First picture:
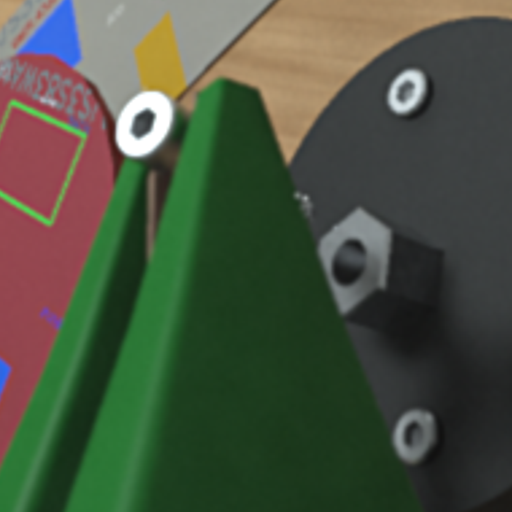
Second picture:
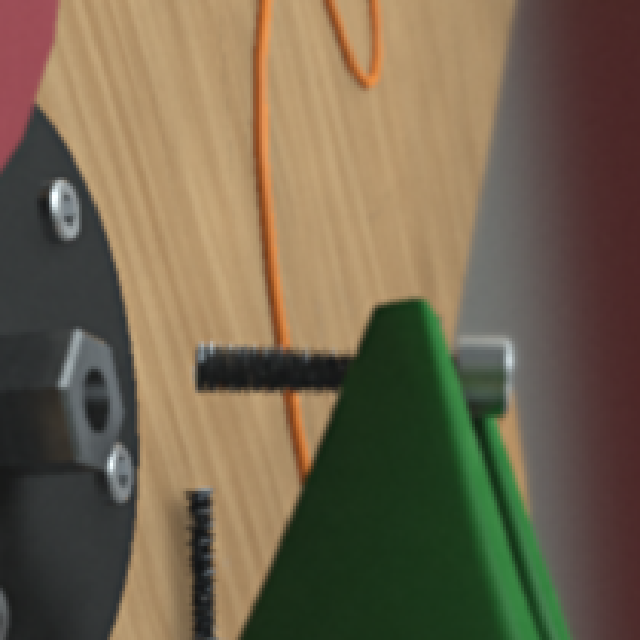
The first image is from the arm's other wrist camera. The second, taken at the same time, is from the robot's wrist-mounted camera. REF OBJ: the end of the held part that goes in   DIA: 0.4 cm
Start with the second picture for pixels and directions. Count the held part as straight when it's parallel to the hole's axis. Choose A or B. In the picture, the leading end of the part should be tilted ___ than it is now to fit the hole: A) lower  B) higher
A

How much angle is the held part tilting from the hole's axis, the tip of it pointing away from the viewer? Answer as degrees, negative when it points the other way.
-12

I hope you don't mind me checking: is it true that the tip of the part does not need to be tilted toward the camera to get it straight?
Yes

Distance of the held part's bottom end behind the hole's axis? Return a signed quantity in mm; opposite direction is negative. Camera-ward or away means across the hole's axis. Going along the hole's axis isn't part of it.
2

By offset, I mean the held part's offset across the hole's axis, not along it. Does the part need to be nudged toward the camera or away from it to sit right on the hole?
Toward it

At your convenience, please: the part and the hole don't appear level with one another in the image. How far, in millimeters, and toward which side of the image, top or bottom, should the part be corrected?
Toward the bottom, 2 mm

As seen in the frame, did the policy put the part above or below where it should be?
Above
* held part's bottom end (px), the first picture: [297, 217]
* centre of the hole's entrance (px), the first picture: [348, 262]
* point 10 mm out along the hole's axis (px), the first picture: [273, 235]
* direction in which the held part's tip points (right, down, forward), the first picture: [0.59, 0.39, 0.71]
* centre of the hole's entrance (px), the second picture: [96, 400]
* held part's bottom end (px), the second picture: [197, 368]
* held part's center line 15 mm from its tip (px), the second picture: [395, 374]
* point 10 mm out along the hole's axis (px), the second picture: [223, 389]
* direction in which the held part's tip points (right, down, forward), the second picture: [-1.00, -0.03, -0.04]
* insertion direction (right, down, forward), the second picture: [-0.98, 0.09, 0.17]
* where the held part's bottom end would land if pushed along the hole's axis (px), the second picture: [103, 376]
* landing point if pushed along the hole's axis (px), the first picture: [352, 237]

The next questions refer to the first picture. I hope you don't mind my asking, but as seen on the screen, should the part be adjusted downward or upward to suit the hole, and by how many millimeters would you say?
Downward, 2 mm

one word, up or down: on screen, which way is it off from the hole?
up
